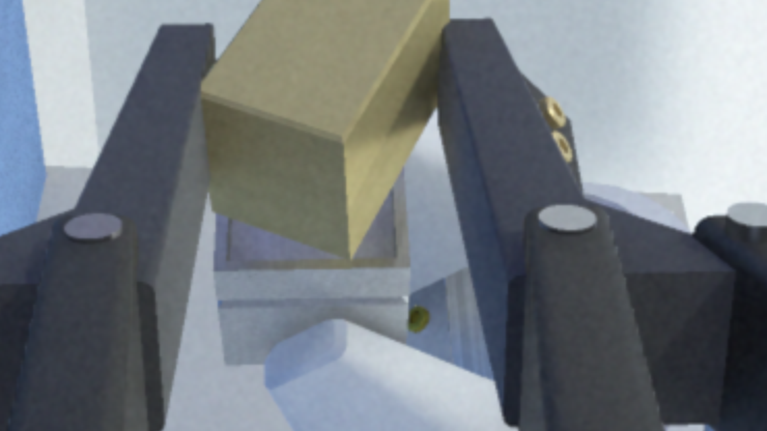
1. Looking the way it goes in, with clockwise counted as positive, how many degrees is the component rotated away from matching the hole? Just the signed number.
+26
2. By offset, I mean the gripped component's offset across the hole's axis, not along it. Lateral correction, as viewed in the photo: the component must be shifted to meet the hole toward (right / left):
Left
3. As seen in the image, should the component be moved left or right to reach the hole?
Left
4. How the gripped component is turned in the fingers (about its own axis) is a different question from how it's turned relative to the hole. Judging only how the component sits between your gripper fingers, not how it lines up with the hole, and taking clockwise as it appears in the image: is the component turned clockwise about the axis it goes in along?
Yes
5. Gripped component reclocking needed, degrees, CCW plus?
+26°
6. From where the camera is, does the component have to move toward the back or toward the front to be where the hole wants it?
back
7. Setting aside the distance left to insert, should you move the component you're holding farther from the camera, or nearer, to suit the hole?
Farther
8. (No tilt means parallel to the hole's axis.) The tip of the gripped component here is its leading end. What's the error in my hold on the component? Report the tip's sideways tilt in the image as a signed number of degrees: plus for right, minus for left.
2°
